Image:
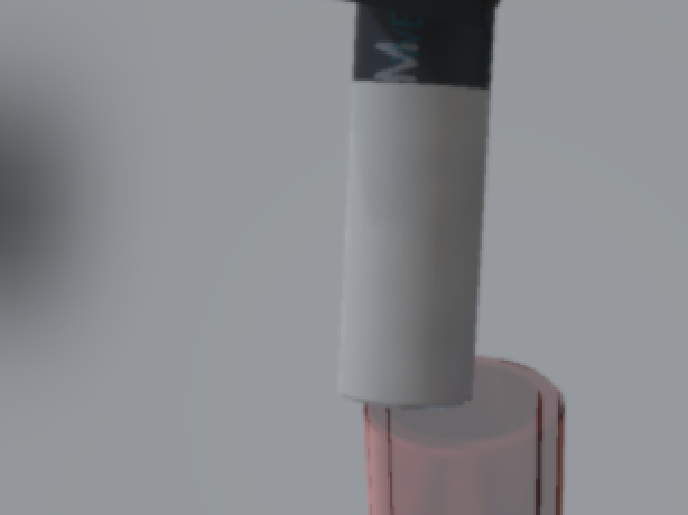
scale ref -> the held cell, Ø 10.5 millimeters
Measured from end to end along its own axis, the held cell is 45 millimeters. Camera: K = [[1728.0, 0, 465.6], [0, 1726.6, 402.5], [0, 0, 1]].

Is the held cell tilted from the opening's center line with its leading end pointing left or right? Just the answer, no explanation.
Left
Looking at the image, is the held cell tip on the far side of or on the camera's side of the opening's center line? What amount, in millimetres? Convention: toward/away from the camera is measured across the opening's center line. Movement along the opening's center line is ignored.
2.7 mm to the camera's side
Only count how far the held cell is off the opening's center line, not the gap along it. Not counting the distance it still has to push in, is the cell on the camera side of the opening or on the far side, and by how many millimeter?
On the camera side, 2.7 mm.
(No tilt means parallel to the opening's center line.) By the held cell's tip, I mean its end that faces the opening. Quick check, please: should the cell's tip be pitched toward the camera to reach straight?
No
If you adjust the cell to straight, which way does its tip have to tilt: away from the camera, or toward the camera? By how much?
Away from the camera, 20 degrees
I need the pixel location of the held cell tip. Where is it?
[405, 398]
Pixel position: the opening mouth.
[464, 400]
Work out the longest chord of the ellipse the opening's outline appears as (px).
155
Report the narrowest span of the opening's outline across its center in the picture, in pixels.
76
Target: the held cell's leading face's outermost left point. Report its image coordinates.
[340, 394]
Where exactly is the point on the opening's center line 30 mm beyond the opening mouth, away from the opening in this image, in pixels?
[461, 35]
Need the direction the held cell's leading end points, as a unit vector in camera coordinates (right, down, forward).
[-0.06, 0.99, 0.16]
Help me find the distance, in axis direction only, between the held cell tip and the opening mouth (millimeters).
1.8
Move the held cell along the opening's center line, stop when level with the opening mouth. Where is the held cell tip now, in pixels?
[405, 418]
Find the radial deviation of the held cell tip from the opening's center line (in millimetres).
5.4
